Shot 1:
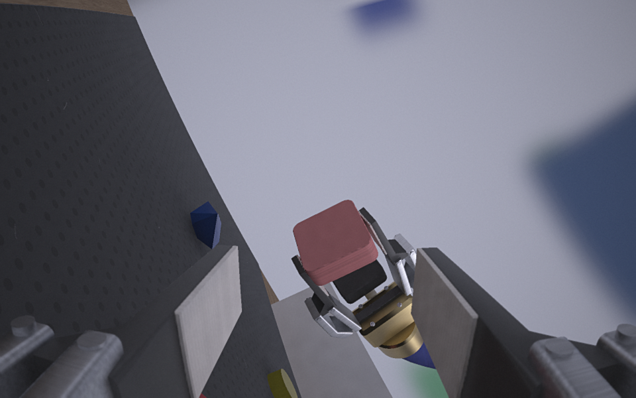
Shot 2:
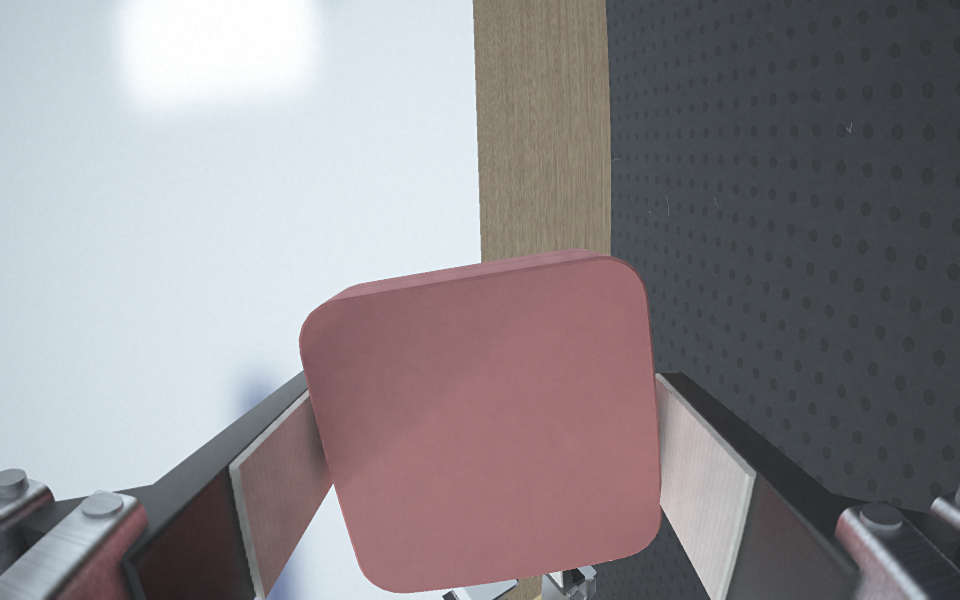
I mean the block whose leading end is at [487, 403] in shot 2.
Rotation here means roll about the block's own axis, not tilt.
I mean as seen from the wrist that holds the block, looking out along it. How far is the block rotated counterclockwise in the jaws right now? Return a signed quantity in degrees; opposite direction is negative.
10
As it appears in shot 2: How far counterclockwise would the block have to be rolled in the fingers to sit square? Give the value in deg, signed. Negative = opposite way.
-10
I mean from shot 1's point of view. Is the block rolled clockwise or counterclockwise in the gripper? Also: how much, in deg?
10° clockwise
